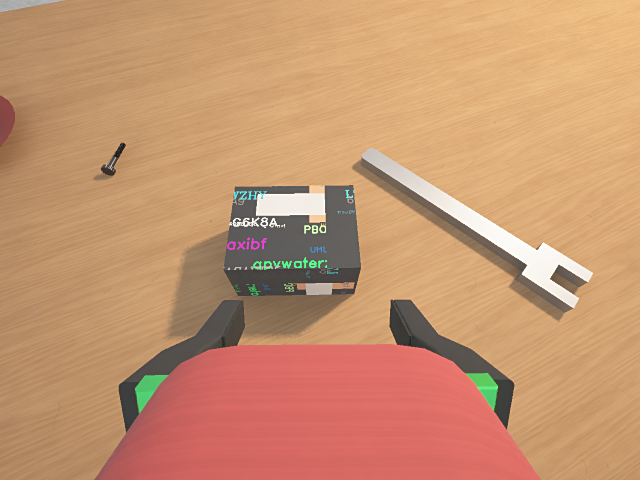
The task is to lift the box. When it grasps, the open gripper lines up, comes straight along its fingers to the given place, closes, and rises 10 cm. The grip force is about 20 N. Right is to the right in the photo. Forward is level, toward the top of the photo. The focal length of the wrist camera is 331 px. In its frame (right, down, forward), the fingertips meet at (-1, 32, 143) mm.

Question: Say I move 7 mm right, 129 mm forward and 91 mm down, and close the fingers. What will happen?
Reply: The fingers miss it, and close on air.

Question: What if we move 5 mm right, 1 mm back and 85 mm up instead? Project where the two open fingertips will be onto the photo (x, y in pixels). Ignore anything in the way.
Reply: (188, 187) and (488, 187)

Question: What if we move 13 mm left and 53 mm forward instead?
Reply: (231, 213) and (354, 212)
